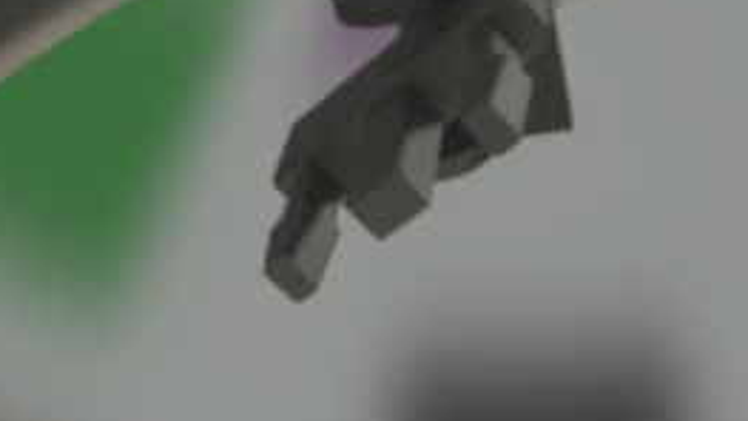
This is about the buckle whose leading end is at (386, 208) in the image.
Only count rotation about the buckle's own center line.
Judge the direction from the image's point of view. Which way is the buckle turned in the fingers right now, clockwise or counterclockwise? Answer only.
Counterclockwise

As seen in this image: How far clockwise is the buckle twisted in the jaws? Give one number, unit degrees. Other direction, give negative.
-30

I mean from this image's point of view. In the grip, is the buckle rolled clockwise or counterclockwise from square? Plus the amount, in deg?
Counterclockwise, 30°
